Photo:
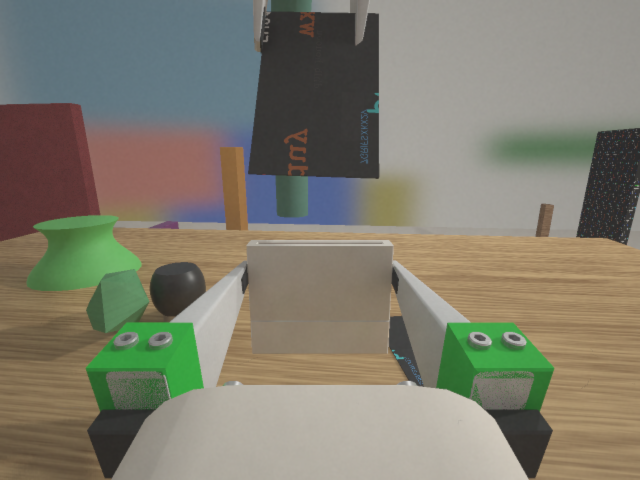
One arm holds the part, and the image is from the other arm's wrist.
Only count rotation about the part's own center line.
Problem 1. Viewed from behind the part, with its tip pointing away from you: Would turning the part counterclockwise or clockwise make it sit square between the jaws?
Counterclockwise
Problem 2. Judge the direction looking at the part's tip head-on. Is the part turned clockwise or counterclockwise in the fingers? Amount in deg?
Counterclockwise, 9 degrees
